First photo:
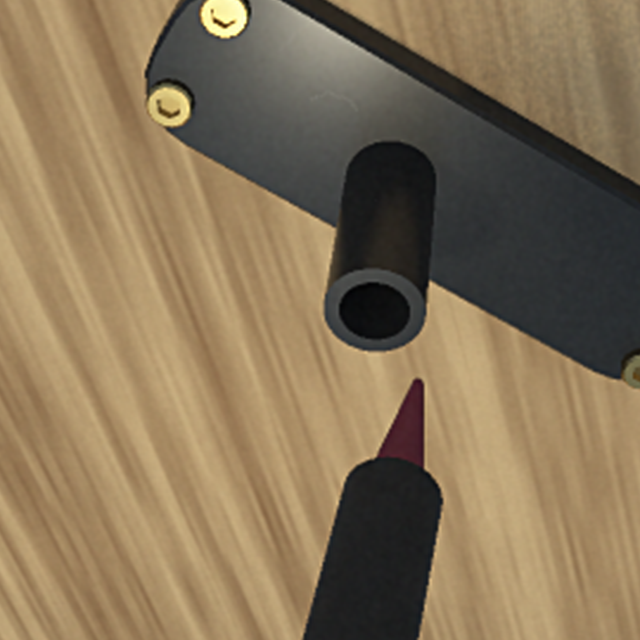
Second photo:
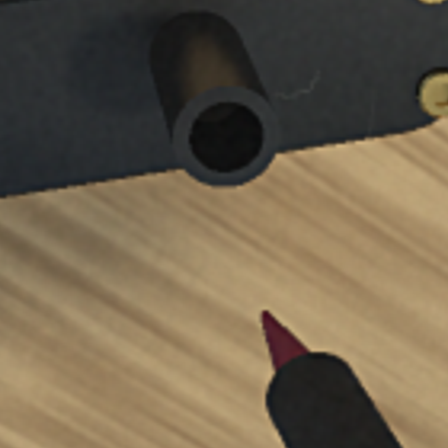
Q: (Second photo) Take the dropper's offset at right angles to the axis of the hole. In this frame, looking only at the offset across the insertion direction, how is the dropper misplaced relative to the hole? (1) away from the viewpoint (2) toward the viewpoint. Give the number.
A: 1
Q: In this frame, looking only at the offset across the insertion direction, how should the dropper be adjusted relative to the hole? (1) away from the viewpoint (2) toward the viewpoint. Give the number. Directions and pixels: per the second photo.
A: 2
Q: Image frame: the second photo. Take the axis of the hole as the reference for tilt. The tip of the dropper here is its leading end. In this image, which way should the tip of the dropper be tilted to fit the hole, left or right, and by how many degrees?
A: Right, 6 degrees
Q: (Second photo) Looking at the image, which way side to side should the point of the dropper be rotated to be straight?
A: Right
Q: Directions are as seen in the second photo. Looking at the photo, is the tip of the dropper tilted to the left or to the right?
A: To the left.
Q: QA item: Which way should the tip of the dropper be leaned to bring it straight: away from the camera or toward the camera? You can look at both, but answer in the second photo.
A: The tip should be leaned 2° away from the camera.
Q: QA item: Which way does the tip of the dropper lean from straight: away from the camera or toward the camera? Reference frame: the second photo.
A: The tip leans 2° toward the camera.
